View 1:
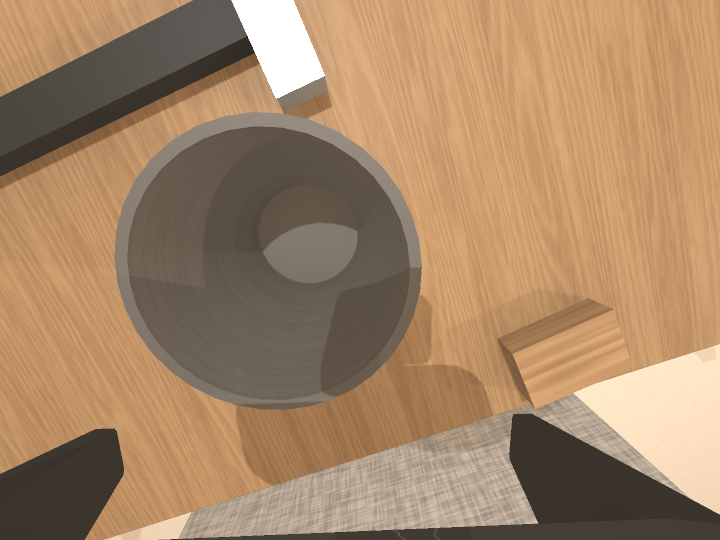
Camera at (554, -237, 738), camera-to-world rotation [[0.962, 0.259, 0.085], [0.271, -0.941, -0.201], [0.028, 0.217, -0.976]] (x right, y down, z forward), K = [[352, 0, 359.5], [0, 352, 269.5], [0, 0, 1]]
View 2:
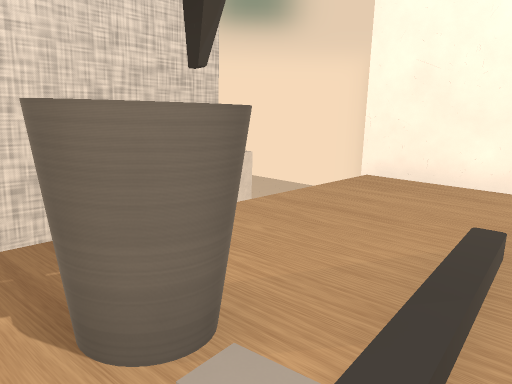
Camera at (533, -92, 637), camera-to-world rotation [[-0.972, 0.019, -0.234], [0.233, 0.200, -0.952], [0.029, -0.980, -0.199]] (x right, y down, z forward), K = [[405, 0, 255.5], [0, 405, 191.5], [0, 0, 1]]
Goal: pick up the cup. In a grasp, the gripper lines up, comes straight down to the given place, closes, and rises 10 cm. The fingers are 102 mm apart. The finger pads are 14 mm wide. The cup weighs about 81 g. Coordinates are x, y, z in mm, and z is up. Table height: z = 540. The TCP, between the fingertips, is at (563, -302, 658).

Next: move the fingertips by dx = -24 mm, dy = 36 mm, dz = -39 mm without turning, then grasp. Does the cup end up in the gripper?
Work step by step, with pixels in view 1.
Open fingertips: (134, 262) and (432, 255)
Their height above the table: 79 mm
Way in: clear.
The fingers overlap it by 20 mm from their tips.
Width at the pads: 86 mm
Once gripped, the pads press on it head-on.
Weight: about 81 g
Center of mass: (297, 247), 2 mm horizontally from the middle of where it's gripped
The pads can hold that.
Answer: Yes.

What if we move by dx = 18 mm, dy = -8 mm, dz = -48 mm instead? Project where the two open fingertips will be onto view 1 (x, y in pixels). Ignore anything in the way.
(238, 389) and (491, 381)

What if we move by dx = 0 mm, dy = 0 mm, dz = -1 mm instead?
(123, 446) and (508, 432)

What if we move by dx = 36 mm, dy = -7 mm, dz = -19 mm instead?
(267, 450) and (577, 439)

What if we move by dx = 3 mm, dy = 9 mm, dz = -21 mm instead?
(175, 380) and (498, 370)

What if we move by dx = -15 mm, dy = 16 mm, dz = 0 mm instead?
(67, 382) and (478, 369)

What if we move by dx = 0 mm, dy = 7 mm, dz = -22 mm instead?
(168, 380) and (488, 370)

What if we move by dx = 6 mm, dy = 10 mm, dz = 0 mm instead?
(150, 420) and (546, 407)

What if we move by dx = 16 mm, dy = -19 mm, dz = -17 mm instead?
(197, 472) and (511, 460)
